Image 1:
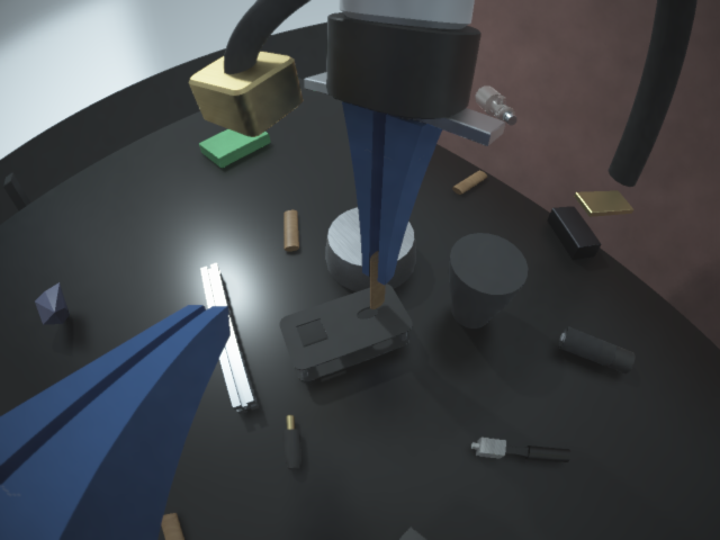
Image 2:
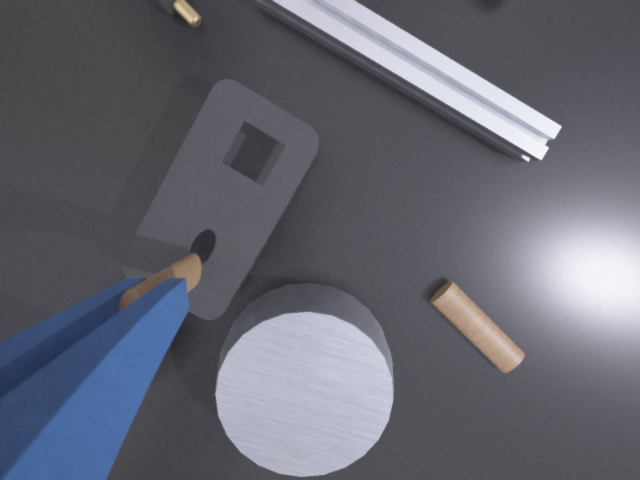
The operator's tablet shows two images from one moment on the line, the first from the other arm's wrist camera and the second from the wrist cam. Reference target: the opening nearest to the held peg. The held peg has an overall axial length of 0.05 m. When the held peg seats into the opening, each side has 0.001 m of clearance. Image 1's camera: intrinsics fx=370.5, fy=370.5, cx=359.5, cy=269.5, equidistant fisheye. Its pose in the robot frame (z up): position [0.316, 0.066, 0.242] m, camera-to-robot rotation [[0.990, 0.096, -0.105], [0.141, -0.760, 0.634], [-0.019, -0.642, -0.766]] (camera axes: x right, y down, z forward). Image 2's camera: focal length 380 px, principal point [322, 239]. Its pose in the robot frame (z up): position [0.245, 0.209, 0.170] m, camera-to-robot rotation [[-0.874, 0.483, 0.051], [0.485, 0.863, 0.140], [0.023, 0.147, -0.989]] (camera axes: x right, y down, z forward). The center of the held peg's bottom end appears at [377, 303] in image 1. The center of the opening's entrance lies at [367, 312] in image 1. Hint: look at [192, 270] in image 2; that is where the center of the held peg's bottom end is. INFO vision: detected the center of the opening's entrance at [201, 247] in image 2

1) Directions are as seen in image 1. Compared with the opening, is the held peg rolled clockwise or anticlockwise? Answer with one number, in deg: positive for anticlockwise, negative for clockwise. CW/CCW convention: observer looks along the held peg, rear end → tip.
23

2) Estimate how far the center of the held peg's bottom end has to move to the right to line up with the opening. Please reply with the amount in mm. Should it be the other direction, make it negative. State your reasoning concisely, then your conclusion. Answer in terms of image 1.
Tip at [377, 303], opening at [367, 312]
Gap along the axis ≈ 5.0 mm
Pushed straight in, it lands at [377, 307]
Its miss has a component of 9.4 px to the right
Scale that way ≈ 1.4 px/mm
Offset = 9.4 / 1.4 = 6.7 mm
So: -6.7

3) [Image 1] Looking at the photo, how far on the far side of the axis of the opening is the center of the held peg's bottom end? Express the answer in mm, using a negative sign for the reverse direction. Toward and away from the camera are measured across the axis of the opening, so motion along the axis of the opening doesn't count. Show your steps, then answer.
Image 1: tip at [377, 303], opening at [367, 312]
Image 2: tip at [192, 270], opening at [201, 247]
Let g be the gap along the axis, d the offset away from image 1's camera, and s the offset to the right in image 1
s ≈ 6.7 mm
In image 1 it looks 6.9 mm out along the axis: 0.55 g + 0.84 d - 0.02 s = 6.9
In image 2 it looks 5.8 mm across the axis (down is positive): 1.0 d + 0.1 s = 5.8
Solving: g = 5.0 mm, d = 5.1 mm
So: 5.1

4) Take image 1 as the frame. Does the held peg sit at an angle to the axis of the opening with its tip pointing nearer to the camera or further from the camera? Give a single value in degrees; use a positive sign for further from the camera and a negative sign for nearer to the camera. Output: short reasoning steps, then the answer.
If it were straight, the held peg would be seen about 35° from end-on
It's seen about 35° from end-on
Its rear end leans 35 - 35 = 0°
So: 0

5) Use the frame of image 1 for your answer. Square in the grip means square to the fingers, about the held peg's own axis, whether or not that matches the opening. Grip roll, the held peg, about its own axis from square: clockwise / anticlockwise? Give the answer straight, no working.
clockwise

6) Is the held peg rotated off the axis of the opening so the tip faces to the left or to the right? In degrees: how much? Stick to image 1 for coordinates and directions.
0 degrees

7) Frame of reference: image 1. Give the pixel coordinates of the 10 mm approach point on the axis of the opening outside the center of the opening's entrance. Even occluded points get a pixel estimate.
[367, 304]

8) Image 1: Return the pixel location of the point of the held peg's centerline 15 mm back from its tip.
[377, 290]

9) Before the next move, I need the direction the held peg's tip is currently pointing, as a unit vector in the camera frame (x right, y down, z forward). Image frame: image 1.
[0.02, 0.64, 0.77]

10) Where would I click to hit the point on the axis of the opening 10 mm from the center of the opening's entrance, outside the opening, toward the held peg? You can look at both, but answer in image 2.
[194, 251]

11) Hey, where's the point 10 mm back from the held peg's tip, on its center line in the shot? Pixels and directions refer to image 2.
[183, 276]

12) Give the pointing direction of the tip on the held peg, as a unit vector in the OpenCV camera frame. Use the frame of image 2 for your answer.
[-0.02, -0.15, 0.99]

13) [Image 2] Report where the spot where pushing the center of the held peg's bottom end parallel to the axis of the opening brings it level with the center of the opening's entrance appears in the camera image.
[196, 267]

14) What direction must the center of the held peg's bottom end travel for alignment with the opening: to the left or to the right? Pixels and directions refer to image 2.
right

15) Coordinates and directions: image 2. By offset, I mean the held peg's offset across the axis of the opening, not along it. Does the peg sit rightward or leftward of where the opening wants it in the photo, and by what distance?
Leftward, 2.5 mm

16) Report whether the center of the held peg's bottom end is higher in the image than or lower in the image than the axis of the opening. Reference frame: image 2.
lower

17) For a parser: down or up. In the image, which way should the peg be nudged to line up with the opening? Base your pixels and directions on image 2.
up
